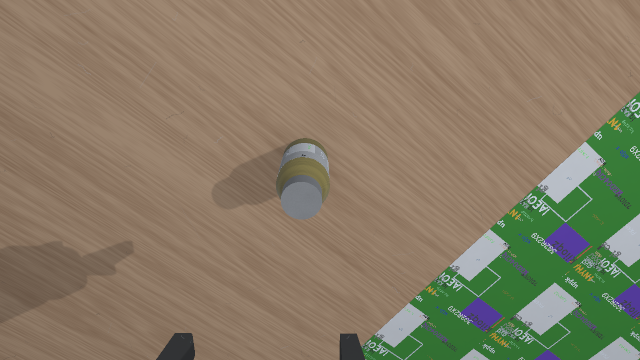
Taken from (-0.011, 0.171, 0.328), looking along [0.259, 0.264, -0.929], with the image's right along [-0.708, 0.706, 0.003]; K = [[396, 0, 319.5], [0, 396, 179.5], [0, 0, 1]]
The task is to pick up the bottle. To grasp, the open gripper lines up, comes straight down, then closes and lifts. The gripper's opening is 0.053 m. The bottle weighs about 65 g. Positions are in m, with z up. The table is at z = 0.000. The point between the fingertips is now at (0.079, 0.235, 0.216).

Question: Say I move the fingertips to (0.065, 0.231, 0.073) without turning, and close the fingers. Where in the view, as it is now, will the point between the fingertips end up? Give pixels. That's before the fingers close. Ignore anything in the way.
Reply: (301, 172)

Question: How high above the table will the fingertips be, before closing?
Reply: 0.073 m

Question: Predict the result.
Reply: It slips out as the fingers close.

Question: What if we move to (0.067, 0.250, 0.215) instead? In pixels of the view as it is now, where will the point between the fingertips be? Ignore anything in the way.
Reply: (321, 346)
